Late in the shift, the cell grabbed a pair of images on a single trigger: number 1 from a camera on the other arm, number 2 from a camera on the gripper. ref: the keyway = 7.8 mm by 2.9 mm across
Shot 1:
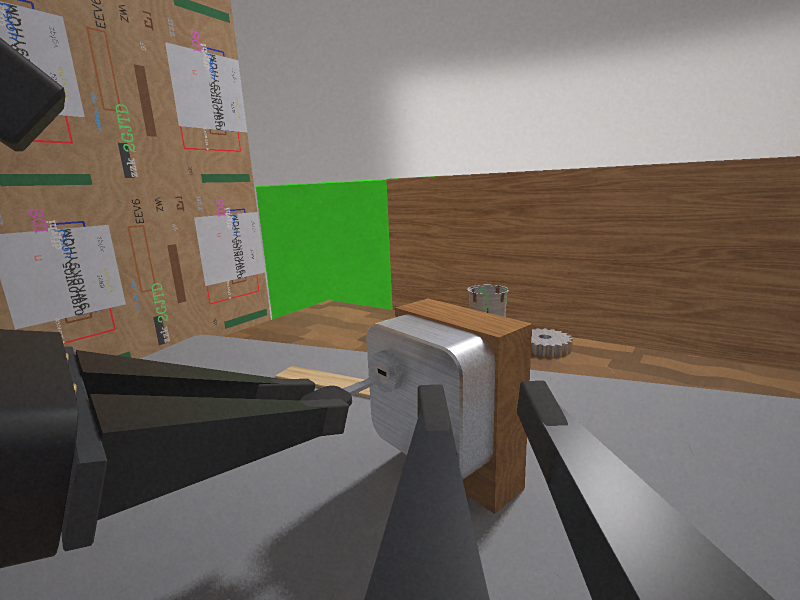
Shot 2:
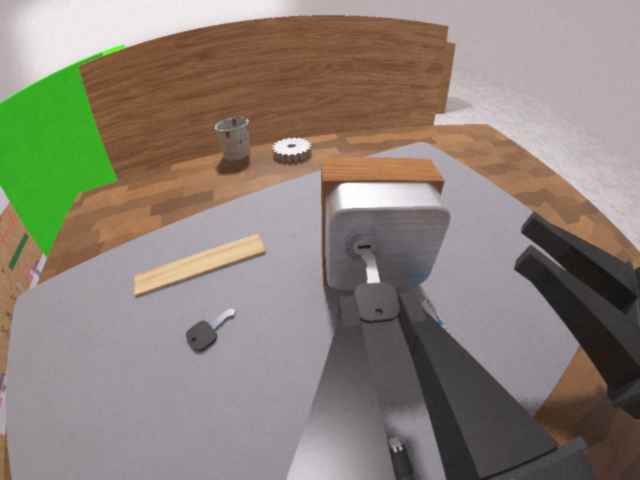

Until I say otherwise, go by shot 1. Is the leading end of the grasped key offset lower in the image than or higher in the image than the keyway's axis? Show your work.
Tip at (379, 376), keyway at (382, 372)
Gap along the axis ≈ 3.0 mm
Pushed straight in, it lands at (383, 375)
Its miss has a component of 2.7 px down in the image
Scale that way ≈ 1.84 px/mm
Offset = 2.7 / 1.84 = 1.5 mm
Answer: Lower

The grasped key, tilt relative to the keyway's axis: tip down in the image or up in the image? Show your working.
Tip at (379, 376)
20 mm back along its center line: (348, 390)
If it were straight, that would be at (348, 388)
The difference has a component of 1.9 px down in the image
At about 1.97 px/mm, that's 1.9 / 1.97 = 1.0 mm
Its back end leans asin(1.0 / 20) = 3° that way, so its tip points up in the image
Answer: Up
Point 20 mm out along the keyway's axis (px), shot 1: (352, 384)
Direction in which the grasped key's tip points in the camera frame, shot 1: [0.75, -0.25, 0.61]
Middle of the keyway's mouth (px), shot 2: (364, 246)
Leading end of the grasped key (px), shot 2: (366, 251)
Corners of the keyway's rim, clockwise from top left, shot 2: (357, 245), (371, 244), (370, 248), (357, 248)
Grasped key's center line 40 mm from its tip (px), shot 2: (378, 313)
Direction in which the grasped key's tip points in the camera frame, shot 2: [-0.05, -0.73, 0.68]
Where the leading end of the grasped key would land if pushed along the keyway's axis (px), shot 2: (365, 248)
